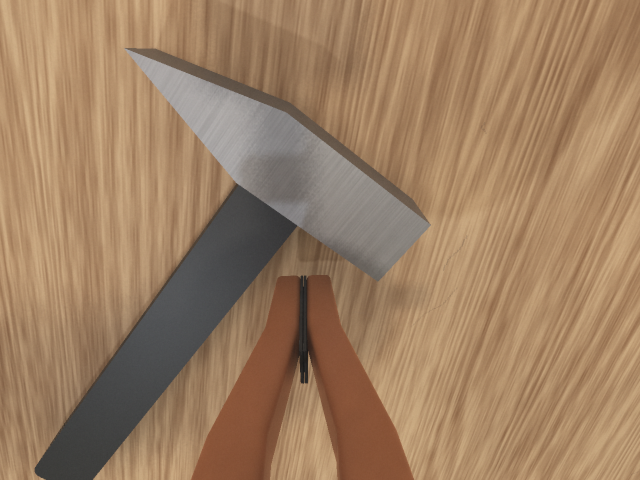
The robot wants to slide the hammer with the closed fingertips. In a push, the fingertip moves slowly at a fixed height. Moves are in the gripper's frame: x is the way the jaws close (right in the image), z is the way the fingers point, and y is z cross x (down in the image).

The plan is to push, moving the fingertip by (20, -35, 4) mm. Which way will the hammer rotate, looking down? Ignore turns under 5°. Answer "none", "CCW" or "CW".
CCW

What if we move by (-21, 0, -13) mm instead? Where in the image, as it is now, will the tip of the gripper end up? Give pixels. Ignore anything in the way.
(234, 317)

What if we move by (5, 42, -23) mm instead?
(323, 434)

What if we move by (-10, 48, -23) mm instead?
(279, 447)

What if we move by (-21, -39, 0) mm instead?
(224, 182)
